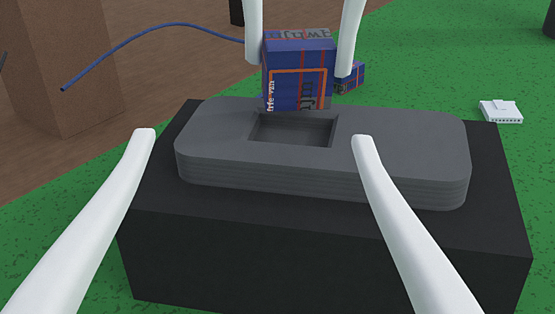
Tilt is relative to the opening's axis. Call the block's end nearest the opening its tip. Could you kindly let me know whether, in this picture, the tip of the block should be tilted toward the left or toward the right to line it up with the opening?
The tip should be tilted toward the right.
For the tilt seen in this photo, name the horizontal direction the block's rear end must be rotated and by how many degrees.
Left, 3.9°
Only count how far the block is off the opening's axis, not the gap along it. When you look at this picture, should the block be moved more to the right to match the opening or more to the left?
left
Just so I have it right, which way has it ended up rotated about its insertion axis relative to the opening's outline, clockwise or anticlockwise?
Anticlockwise
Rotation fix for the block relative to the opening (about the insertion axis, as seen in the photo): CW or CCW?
CW
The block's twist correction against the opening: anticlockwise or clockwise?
The twist correction is clockwise.
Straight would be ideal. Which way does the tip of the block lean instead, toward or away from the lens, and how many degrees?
Away from the lens, 5.7°
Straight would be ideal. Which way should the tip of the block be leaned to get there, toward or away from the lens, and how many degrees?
Toward the lens, 5.7°
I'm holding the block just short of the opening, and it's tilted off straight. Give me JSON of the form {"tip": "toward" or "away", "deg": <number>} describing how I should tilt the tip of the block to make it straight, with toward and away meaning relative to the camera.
{"tip": "toward", "deg": 5.7}
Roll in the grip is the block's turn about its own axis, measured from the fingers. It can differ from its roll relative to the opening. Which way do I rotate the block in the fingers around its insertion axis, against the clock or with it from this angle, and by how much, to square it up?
With the clock, 20.9°
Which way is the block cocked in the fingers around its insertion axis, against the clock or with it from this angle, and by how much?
Against the clock, 20.9°
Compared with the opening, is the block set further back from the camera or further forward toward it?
Further back
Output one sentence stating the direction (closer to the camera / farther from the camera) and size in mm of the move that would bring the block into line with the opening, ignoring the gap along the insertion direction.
Move it 7.9 mm closer to the camera.
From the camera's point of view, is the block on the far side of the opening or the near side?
The far side
